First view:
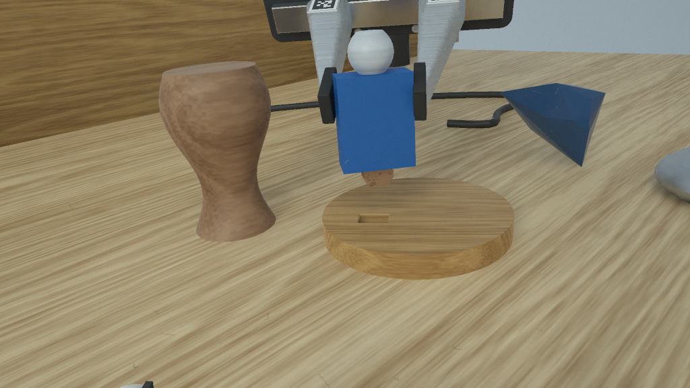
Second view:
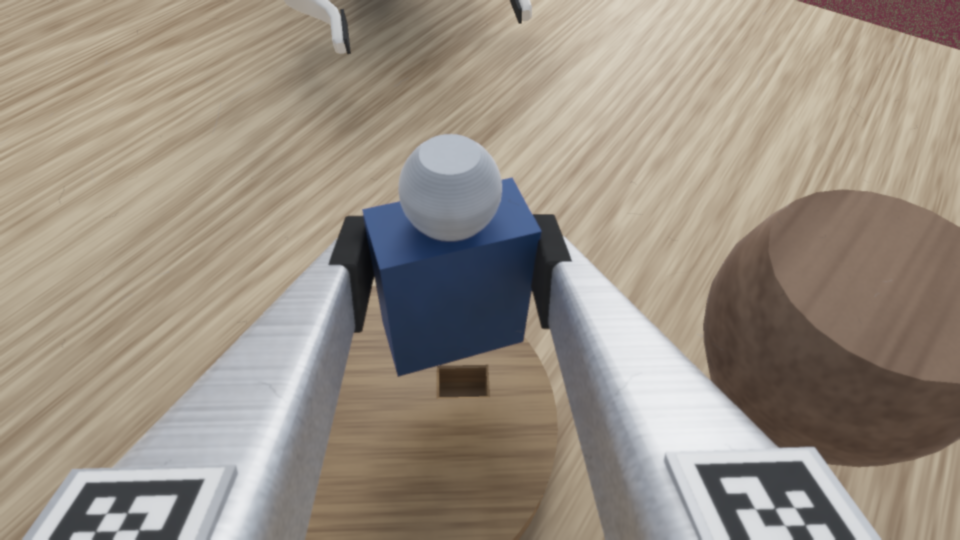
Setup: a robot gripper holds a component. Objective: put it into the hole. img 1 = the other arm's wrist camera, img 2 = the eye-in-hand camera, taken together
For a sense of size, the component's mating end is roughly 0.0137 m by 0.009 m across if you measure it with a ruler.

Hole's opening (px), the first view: (373, 218)
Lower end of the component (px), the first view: (377, 184)
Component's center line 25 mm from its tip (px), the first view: (374, 132)
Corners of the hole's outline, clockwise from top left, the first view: (360, 214), (389, 214), (387, 222), (357, 222)
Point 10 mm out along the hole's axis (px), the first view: (372, 199)
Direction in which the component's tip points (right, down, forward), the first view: [0.07, 0.93, 0.37]
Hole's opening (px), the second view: (463, 381)
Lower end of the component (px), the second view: (452, 351)
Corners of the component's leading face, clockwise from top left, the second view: (432, 346), (465, 337), (472, 356), (439, 365)
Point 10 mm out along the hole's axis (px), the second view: (463, 364)
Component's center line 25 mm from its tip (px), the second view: (451, 297)
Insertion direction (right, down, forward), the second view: [-0.03, 0.62, 0.78]
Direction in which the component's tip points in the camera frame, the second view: [-0.03, 0.62, 0.78]
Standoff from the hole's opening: 17.7 mm
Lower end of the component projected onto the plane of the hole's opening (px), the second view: (453, 382)
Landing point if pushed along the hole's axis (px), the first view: (379, 217)
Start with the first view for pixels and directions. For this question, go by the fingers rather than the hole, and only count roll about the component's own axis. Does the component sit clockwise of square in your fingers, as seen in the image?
No
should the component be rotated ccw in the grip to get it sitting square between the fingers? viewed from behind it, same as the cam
no
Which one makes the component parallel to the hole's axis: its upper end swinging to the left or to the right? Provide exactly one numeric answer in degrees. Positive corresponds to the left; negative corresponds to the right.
0
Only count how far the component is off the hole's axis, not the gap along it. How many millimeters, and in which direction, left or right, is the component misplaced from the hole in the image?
2.9 mm, right
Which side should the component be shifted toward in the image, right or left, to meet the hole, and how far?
Left, 2.9 mm
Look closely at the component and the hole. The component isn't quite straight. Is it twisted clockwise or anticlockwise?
anticlockwise
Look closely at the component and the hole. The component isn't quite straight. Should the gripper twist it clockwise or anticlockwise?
clockwise
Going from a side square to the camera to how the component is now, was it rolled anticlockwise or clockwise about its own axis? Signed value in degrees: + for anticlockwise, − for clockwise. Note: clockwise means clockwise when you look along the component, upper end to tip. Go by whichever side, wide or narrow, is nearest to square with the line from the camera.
10
